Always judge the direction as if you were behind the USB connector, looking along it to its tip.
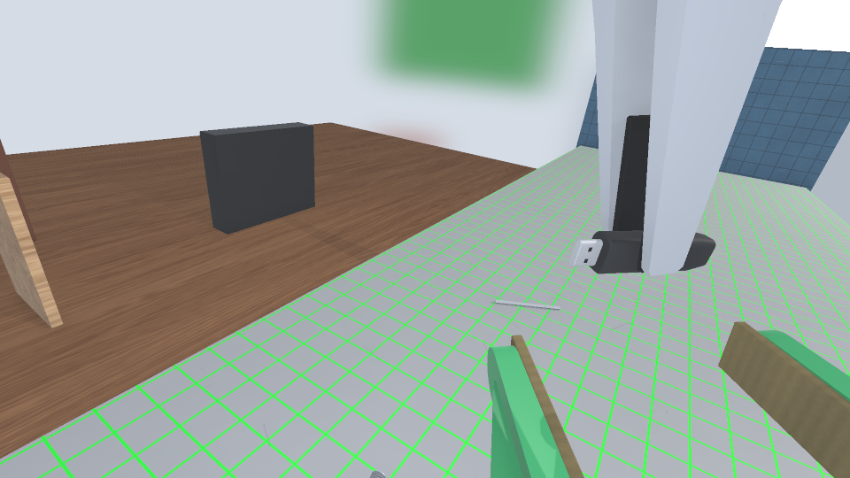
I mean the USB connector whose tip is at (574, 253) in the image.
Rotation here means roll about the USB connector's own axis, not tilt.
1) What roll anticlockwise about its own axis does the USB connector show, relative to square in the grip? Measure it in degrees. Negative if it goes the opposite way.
13

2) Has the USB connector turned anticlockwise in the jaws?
yes
